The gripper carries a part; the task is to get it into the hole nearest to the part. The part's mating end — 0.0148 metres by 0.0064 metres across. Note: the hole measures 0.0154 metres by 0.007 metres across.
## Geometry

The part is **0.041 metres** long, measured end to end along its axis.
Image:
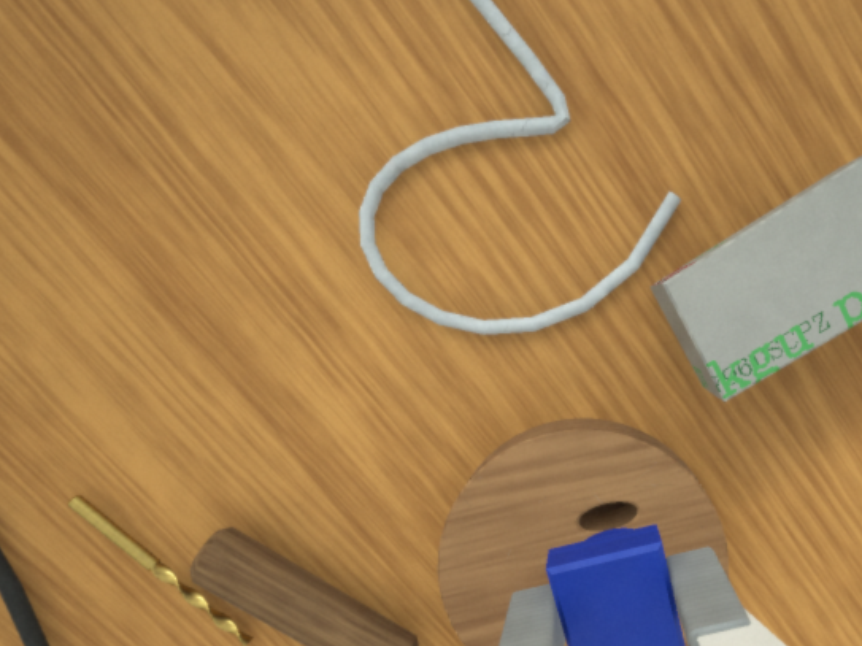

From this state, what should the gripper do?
It's lined up and straight, so slide it straight in.
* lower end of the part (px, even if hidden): [610, 541]
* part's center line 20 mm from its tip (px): [613, 571]
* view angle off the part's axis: 17.4 deg
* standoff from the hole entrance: 21 mm
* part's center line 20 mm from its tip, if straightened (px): [614, 571]
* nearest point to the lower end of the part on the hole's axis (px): [610, 541]
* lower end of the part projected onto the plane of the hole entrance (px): [608, 517]
